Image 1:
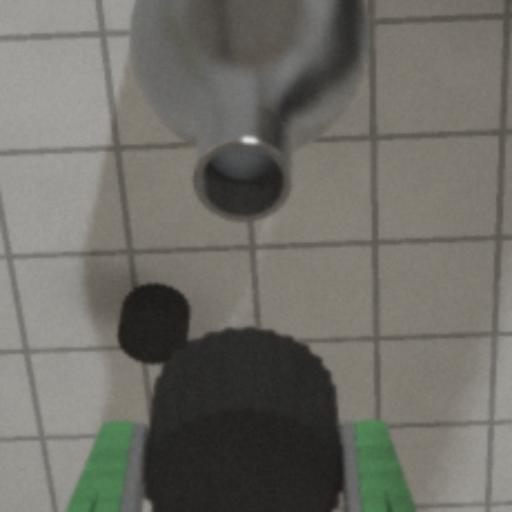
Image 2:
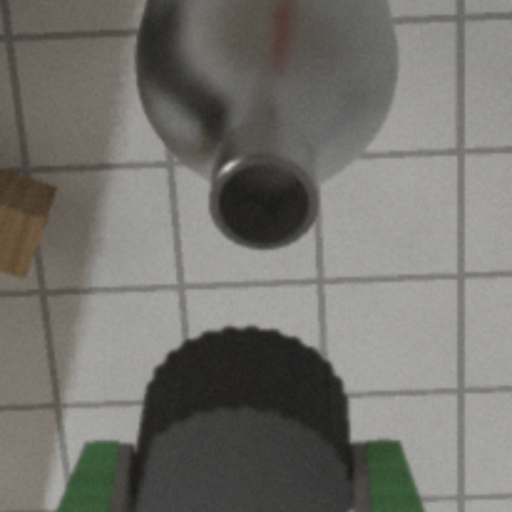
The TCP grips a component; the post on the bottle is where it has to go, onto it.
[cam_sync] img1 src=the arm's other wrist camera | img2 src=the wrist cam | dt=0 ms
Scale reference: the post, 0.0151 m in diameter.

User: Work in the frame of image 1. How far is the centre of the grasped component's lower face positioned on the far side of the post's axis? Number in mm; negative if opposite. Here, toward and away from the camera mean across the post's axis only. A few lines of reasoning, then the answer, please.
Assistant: Image 1: leading end at (244, 399), post at (242, 182)
Image 2: leading end at (246, 410), post at (263, 204)
Let g be the gap along the axis, d the offset away from image 1's camera, and s the offset to the right in image 1
s ≈ 1.4 mm
In image 1 it looks 25.0 mm out along the axis: 0.56 g + 0.83 d - 0.01 s = 25.0
In image 2 it looks 21.3 mm out along the axis: 0.51 g - 0.86 d - 0.02 s = 21.3
Solving: g = 43.3 mm, d = 0.9 mm
Answer: 0.9
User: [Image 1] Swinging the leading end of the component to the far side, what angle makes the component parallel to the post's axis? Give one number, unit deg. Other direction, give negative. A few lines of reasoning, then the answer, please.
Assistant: If it were straight, the component would be seen about 44° from end-on
It's seen about 44° from end-on
Its tail end leans 44 - 44 = 0°
Answer: 0
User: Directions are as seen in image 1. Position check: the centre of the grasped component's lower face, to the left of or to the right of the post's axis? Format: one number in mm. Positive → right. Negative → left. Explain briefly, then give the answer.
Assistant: Leading end at (244, 399), post at (242, 182)
Gap along the axis ≈ 43.5 mm
Pushed straight on, it lands at (251, 186)
Its miss has a component of 9.1 px right
Scale that way ≈ 6.63 px/mm
Offset = 9.1 / 6.63 = 1.4 mm
Answer: 1.4
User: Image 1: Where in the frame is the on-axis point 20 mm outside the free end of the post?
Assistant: (238, 266)
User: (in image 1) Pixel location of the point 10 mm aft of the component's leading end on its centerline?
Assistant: (243, 466)
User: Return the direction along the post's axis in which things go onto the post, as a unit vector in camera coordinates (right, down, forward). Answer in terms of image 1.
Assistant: [0.01, -0.42, 0.91]
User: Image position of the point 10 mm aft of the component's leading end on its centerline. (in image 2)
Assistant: (242, 480)
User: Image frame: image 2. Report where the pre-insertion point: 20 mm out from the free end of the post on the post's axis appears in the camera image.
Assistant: (261, 288)
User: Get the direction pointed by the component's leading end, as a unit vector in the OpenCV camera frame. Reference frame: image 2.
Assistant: [0.02, -0.35, 0.93]
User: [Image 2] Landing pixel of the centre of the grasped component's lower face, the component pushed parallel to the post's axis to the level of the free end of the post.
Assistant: (253, 198)
